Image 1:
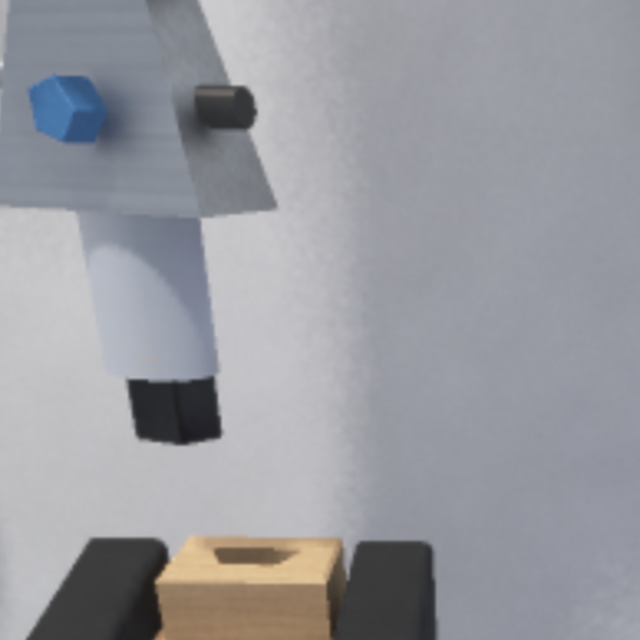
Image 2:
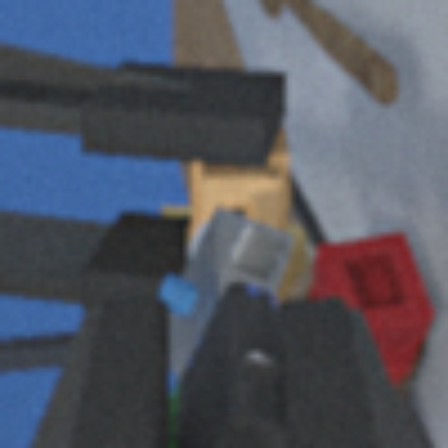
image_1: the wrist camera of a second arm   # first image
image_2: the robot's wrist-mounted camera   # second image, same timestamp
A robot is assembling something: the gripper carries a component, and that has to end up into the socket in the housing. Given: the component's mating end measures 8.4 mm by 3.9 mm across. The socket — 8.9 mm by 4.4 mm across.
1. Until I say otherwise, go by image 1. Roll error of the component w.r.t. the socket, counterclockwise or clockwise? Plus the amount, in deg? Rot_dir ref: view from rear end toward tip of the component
Clockwise, 22°
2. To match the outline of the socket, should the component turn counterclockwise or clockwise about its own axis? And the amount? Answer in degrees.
Counterclockwise, 22°
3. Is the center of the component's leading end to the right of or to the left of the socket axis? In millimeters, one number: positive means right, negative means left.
-6
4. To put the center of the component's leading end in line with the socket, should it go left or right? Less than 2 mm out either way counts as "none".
Right
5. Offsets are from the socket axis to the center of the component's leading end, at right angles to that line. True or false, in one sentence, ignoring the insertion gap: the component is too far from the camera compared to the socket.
False, it is not too far from the camera.
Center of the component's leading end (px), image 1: [172, 437]
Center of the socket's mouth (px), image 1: [253, 556]
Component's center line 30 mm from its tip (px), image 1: [111, 41]
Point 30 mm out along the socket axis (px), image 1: [212, 222]
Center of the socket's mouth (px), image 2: [240, 228]
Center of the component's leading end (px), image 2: [221, 229]
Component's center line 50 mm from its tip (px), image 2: [224, 424]
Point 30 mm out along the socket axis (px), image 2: [245, 321]
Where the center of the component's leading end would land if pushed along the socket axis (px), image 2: [221, 196]
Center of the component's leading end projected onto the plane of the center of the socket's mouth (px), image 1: [192, 566]
